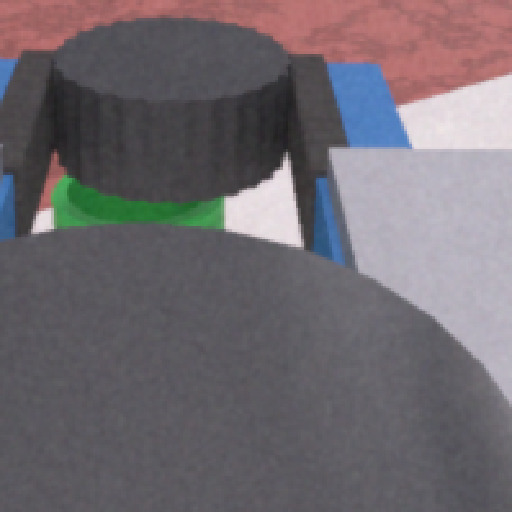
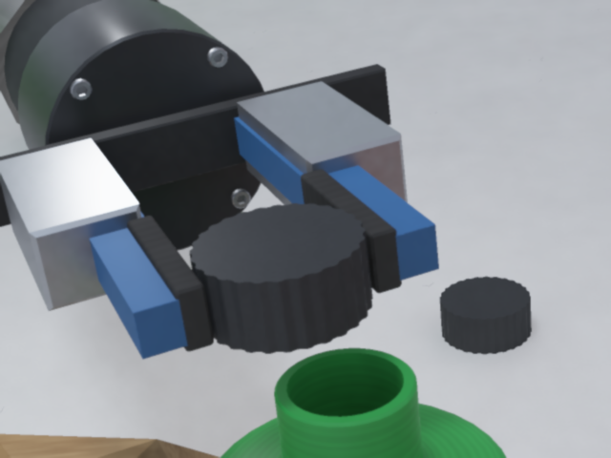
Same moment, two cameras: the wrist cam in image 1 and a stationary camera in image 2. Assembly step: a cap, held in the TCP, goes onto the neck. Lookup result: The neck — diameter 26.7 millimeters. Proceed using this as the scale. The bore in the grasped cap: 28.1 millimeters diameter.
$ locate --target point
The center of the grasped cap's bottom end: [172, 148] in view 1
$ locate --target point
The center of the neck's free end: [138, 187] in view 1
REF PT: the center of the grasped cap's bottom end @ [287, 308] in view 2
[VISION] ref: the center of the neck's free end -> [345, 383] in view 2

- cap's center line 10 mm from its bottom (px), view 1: [172, 83]
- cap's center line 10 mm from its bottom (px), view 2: [280, 260]
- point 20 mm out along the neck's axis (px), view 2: [335, 288]
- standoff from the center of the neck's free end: 12.2 mm
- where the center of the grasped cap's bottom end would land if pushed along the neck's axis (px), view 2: [294, 363]
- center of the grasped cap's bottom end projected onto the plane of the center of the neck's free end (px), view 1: [173, 225]
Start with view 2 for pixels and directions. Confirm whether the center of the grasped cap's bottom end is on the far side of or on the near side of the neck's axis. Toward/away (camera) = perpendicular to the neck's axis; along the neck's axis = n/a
far side
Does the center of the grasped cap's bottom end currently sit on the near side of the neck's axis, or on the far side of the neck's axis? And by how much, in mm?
9.2 mm to the far side
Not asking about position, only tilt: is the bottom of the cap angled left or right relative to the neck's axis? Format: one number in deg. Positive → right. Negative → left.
1
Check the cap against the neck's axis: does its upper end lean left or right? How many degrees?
1° left
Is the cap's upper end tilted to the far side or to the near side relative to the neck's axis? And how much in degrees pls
0°
